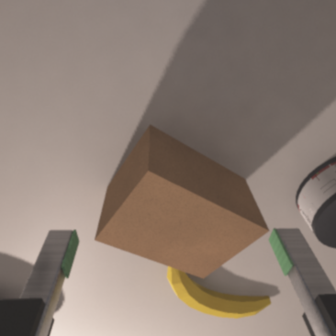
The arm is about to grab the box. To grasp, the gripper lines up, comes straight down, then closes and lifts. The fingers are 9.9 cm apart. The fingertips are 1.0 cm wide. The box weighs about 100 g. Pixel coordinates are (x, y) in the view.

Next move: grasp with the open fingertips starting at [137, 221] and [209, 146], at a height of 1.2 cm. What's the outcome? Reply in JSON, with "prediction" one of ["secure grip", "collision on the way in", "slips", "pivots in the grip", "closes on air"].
{"prediction": "secure grip"}
